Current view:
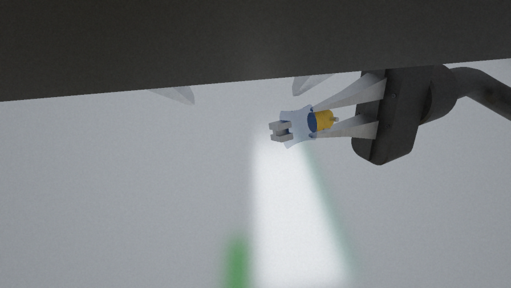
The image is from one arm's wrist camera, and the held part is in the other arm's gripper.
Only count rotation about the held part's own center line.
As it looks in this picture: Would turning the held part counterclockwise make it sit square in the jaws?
No
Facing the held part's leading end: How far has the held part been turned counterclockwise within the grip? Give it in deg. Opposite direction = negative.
+16
